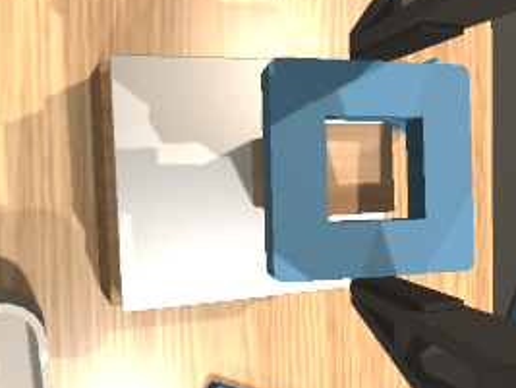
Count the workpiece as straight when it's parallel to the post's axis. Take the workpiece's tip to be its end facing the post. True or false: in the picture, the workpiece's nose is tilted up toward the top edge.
False

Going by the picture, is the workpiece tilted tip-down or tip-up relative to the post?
tip-down

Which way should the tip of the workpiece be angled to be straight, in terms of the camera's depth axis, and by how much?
Toward the camera, 3°

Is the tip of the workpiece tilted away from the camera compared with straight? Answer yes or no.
yes

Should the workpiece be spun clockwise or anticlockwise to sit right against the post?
anticlockwise
